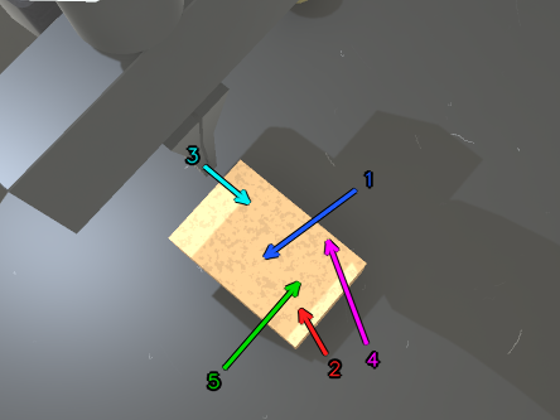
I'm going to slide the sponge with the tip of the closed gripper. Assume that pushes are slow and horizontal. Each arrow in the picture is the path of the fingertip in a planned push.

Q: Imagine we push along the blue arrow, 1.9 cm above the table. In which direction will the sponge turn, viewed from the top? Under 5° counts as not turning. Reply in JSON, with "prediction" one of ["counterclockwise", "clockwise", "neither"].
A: {"prediction": "neither"}
